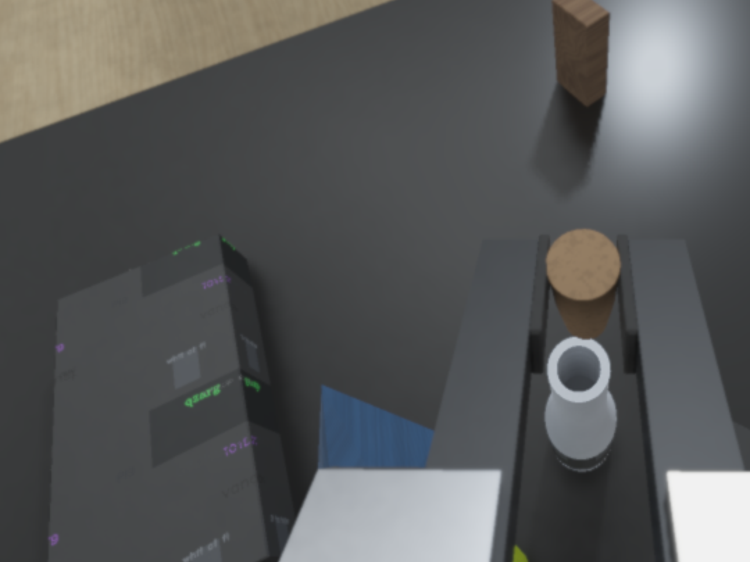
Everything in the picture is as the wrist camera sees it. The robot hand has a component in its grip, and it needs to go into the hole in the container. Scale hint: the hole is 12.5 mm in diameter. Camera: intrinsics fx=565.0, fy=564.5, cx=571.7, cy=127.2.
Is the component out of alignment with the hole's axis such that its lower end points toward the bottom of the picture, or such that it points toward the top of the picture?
Up
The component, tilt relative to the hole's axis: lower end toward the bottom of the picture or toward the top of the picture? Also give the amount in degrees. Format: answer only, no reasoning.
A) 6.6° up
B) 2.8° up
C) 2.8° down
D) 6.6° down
B
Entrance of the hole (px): (578, 368)
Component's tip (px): (586, 317)
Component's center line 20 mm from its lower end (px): (584, 287)
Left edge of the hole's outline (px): (556, 368)
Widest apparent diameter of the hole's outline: 47 px
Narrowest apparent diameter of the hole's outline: 44 px
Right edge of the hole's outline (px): (601, 368)
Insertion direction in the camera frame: [0.02, 0.61, 0.79]
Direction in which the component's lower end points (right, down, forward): [0.04, 0.57, 0.82]
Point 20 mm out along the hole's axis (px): (577, 346)
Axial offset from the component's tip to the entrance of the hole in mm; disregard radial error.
Unclear when looking along the axis: roughly 28 to 46 mm. A look from the side would settle it.
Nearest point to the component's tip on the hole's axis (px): (576, 317)
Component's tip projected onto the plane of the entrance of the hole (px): (586, 368)
